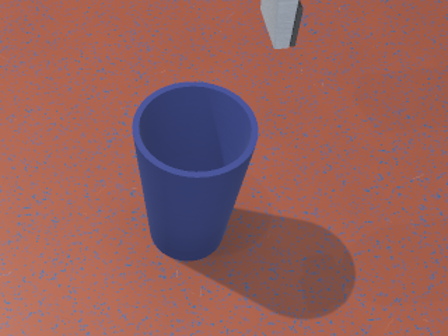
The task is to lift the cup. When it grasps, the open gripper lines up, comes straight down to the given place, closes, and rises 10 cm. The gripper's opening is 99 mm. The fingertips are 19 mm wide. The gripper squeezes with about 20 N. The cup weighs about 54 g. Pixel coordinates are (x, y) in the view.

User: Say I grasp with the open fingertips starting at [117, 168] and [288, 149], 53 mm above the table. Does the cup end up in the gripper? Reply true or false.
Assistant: true
